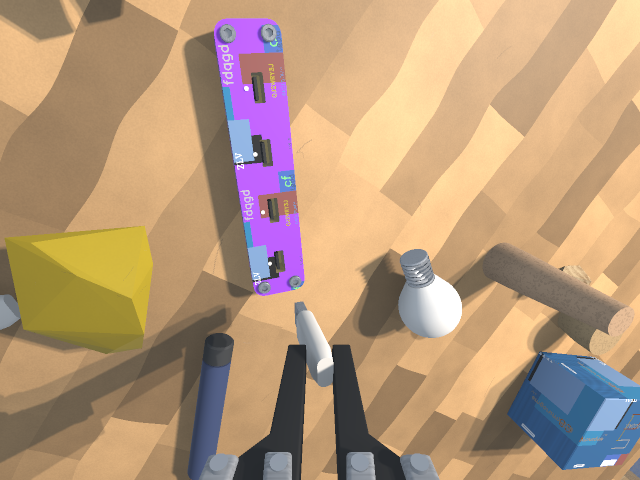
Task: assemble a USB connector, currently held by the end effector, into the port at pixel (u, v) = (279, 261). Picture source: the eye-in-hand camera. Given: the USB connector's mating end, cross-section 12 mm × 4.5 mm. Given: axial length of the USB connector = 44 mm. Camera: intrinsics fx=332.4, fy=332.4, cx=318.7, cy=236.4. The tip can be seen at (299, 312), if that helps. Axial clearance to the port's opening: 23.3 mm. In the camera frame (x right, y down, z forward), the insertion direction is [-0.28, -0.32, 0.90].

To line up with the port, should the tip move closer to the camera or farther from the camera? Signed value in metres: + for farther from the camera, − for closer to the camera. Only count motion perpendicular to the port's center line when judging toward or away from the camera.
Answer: -0.0185
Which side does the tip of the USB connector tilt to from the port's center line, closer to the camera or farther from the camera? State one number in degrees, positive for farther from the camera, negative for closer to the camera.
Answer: 2
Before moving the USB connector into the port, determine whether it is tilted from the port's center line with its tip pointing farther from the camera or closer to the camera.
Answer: farther
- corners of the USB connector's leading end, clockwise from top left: (294, 302), (303, 301), (303, 322), (295, 324)
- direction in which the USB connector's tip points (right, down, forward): [-0.27, -0.28, 0.92]
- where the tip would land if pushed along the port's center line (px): (289, 290)
